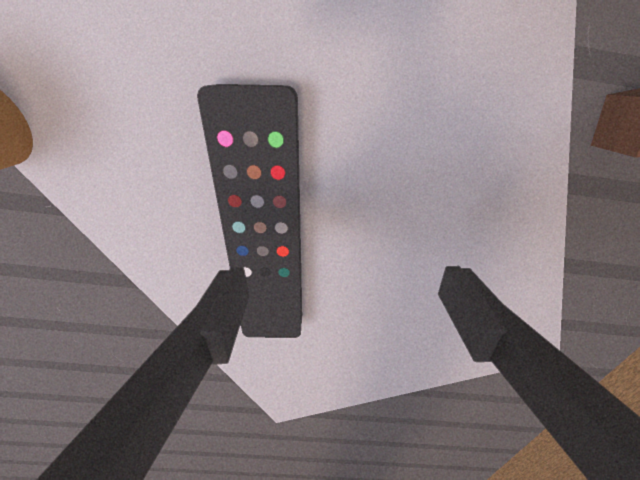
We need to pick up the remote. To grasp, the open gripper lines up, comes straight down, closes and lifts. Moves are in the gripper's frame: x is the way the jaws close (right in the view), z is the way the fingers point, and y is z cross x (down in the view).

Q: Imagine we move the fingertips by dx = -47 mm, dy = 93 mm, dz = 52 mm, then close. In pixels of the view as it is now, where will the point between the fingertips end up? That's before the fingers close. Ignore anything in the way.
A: (273, 331)

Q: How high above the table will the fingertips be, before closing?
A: 11 mm

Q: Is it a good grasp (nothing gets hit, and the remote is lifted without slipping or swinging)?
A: Yes
